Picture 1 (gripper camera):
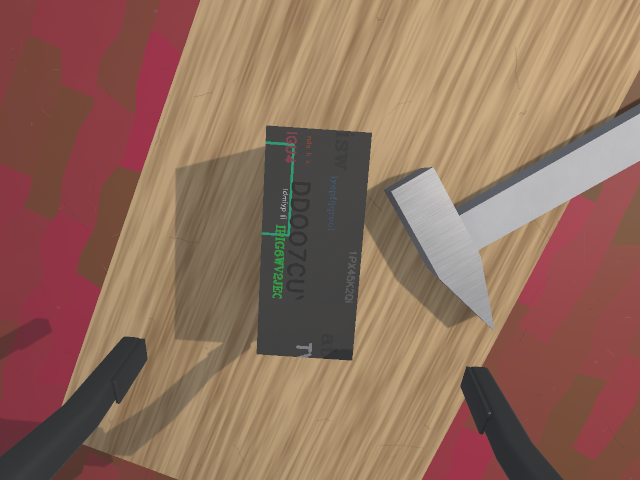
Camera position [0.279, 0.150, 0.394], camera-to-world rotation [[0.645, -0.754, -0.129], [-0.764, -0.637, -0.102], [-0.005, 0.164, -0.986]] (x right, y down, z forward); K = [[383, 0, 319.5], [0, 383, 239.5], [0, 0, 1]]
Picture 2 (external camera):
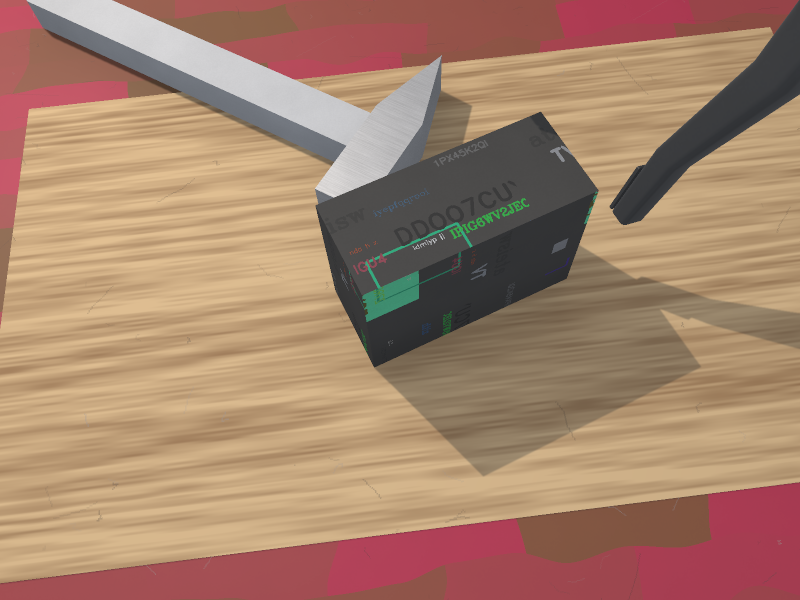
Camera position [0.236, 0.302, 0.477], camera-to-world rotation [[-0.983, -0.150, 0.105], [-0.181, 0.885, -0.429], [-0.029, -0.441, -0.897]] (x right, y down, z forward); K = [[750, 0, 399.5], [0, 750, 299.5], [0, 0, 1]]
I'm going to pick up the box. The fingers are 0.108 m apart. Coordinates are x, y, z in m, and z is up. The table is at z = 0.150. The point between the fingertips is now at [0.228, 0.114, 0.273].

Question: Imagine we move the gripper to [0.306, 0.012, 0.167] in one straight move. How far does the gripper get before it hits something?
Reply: About 0.073 m

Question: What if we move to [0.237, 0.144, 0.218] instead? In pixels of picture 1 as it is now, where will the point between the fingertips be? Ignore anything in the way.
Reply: [274, 255]

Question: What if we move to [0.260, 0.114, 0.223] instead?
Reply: [354, 260]
